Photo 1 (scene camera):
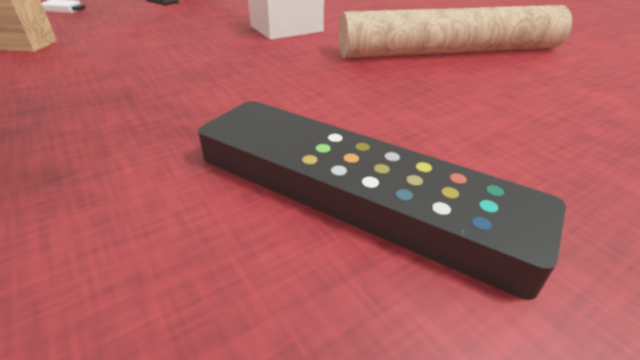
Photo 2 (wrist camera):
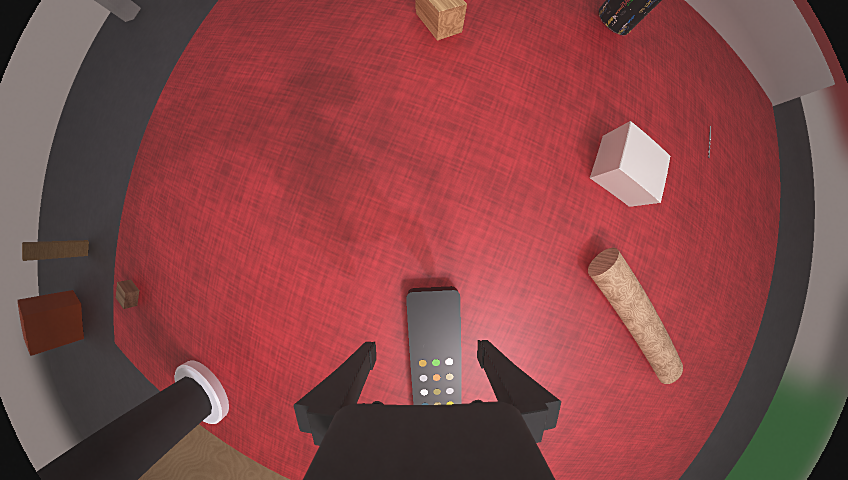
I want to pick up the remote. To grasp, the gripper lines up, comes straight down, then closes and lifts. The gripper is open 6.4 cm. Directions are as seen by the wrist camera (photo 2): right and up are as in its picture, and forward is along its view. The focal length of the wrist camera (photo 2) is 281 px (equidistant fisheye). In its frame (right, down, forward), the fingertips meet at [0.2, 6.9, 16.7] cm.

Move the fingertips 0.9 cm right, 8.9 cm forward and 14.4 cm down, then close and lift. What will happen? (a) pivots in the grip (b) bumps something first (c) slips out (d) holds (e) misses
d

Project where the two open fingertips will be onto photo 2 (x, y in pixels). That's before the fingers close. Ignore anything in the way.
[404, 435] and [462, 434]

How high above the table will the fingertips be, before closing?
0.2 cm

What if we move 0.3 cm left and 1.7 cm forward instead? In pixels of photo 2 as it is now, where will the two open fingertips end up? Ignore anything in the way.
[376, 341] and [469, 340]

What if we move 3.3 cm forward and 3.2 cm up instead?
[382, 291] and [470, 290]

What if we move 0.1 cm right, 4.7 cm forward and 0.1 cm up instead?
[386, 326] and [467, 325]

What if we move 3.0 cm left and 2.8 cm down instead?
[334, 384] and [429, 388]
